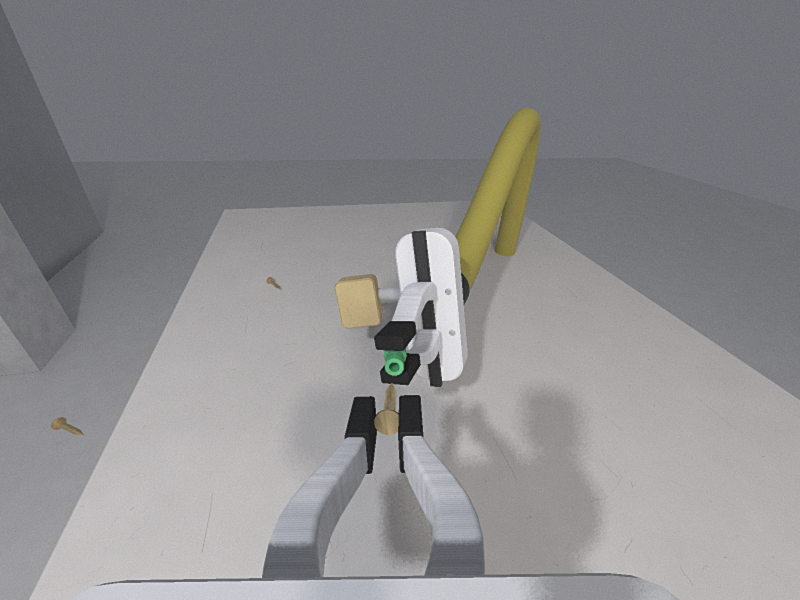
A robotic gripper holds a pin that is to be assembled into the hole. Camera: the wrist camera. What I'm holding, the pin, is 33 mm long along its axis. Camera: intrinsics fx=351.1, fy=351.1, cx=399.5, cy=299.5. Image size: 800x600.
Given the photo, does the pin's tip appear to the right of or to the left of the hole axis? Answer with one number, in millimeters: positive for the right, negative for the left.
-0.7
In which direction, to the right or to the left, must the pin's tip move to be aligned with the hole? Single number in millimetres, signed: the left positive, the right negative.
-0.7
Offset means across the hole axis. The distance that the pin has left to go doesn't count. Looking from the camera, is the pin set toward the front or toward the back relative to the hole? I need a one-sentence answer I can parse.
It is set toward the front.
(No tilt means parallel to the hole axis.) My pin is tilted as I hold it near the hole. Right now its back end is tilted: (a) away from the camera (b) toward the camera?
b
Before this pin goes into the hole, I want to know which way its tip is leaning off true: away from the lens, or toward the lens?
Away from the lens
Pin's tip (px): [391, 383]
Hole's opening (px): [394, 367]
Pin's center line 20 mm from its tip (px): [389, 405]
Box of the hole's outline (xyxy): [388, 362, 399, 371]
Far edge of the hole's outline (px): [393, 371]
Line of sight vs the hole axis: 29°
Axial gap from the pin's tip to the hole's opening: 25.2 mm
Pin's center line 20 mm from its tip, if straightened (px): [390, 407]
